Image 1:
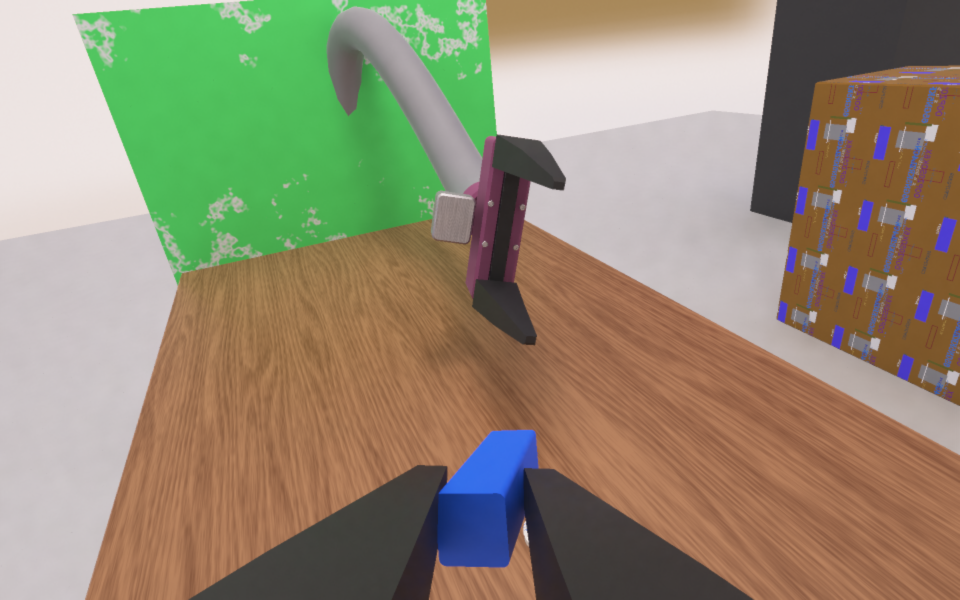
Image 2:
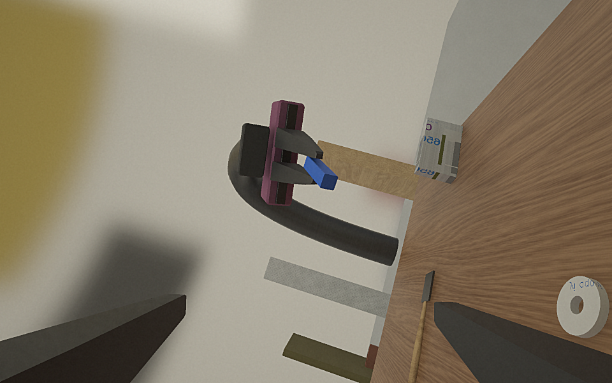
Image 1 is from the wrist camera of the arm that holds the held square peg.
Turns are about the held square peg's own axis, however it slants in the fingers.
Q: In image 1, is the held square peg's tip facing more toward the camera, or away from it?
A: away

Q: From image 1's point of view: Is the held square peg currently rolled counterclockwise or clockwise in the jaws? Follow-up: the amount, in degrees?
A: 5.8 deg counterclockwise

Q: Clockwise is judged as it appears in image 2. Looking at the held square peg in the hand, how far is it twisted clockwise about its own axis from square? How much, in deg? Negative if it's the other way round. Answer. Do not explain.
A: 5.8

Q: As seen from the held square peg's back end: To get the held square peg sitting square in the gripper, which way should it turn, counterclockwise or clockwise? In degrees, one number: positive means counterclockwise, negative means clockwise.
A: -5.8
